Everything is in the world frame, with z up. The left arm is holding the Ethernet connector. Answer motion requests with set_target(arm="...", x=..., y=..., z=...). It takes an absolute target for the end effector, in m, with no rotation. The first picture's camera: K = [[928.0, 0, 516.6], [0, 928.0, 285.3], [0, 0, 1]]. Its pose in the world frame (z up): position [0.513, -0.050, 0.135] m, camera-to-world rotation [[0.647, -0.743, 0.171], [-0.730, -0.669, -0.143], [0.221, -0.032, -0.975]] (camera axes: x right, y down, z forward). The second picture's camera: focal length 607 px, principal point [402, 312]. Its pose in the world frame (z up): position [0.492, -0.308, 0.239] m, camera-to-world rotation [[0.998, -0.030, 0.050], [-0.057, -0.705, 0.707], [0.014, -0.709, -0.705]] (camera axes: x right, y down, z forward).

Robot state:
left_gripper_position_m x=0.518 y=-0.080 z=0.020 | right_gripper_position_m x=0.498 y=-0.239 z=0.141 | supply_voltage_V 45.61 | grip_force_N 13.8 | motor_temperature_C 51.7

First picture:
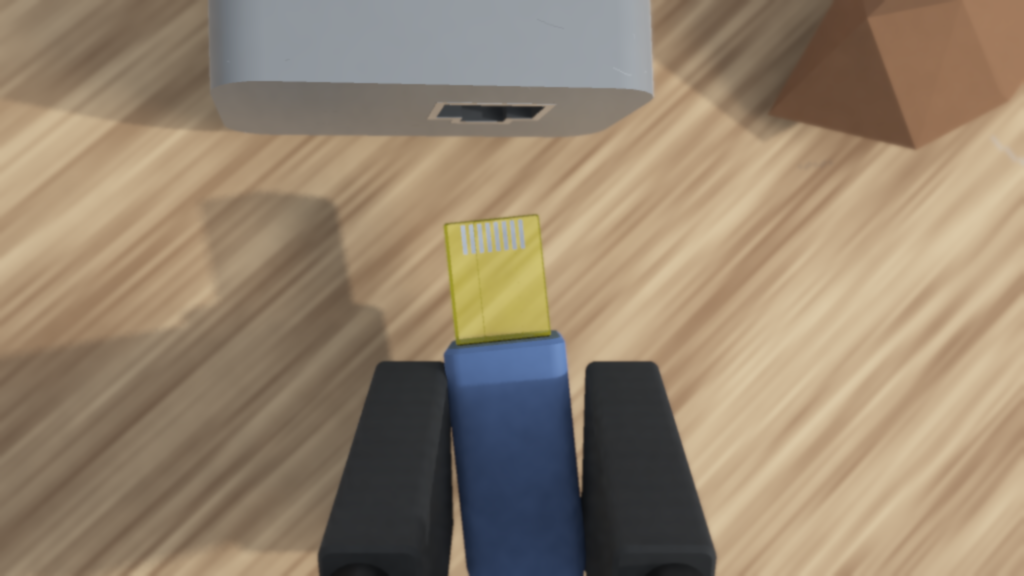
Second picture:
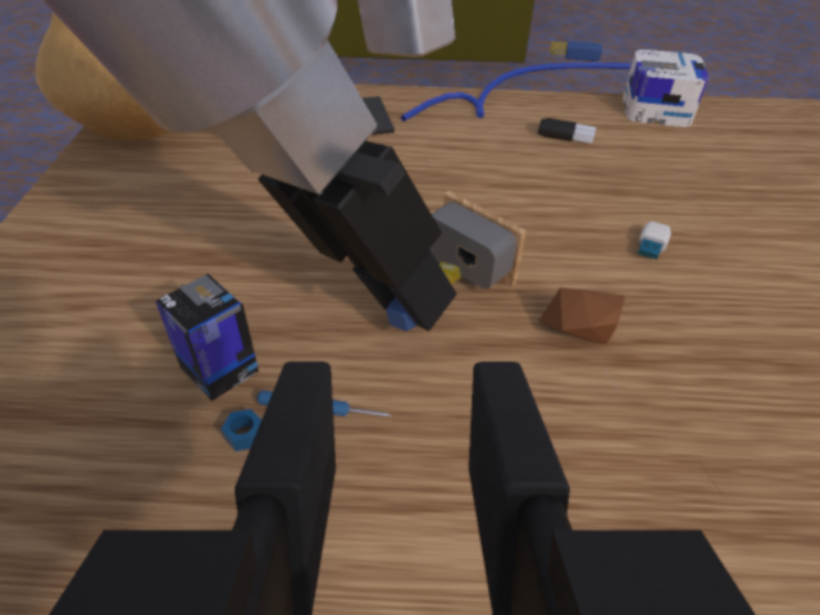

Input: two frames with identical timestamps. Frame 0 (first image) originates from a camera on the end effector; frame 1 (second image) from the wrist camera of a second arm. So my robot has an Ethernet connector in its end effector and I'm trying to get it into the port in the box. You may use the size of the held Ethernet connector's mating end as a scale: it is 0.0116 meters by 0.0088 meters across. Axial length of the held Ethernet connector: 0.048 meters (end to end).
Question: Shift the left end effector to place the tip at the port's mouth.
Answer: set_target(arm="left", x=0.527, y=-0.071, z=0.021)
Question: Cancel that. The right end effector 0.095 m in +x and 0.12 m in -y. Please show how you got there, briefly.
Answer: Now at x=0.498 y=-0.239 z=0.141
Move by x=0.095 y=-0.120 z=0.000
x: 0.498 + 0.095 = 0.593
y: -0.239 - 0.120 = -0.359
z: 0.141 + 0.000 = 0.141
Answer: set_target(arm="right", x=0.593, y=-0.359, z=0.141)
